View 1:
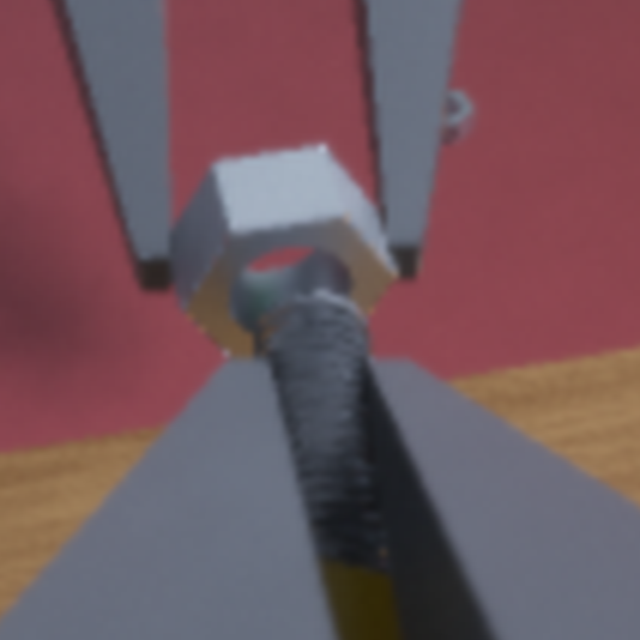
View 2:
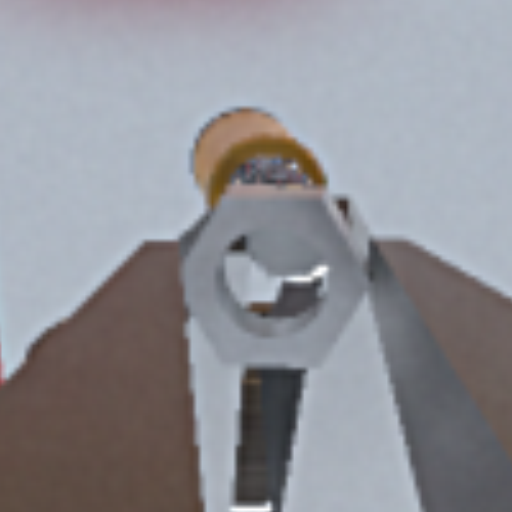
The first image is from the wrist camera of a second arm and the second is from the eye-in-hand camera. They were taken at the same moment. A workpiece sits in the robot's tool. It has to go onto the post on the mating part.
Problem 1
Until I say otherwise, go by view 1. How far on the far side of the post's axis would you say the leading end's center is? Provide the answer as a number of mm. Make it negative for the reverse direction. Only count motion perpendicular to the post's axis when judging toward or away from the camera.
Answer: -3.1

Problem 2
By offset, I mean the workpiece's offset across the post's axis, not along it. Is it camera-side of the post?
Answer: Yes.

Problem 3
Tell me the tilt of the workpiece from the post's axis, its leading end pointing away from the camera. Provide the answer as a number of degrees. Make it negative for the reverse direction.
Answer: 1

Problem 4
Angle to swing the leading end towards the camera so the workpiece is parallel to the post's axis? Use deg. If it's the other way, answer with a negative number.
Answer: 1

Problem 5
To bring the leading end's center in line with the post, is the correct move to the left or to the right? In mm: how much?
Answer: 1.5 mm right

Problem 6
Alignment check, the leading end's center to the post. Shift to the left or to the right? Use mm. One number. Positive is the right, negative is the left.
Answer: 1.5

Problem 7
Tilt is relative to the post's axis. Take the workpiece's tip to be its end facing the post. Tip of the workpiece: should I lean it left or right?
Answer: Left.

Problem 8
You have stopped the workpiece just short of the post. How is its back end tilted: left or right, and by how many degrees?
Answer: Left, 9°

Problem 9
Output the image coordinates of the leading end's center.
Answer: (290, 294)

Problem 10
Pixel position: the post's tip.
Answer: (311, 332)

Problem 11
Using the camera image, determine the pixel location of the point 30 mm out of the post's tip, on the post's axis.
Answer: (295, 106)

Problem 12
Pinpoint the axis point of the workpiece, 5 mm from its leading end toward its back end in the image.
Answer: (278, 253)

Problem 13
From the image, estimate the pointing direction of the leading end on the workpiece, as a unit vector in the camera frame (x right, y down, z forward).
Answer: [0.16, 0.72, -0.68]

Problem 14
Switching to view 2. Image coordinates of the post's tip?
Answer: (293, 233)

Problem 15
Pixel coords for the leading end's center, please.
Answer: (278, 266)

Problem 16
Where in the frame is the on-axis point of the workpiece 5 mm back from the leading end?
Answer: (274, 276)

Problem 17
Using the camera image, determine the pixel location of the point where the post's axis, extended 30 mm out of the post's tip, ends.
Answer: (329, 287)

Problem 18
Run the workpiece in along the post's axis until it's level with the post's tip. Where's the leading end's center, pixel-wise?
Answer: (276, 264)

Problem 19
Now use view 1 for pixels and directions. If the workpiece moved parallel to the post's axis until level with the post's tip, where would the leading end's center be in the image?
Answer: (290, 307)
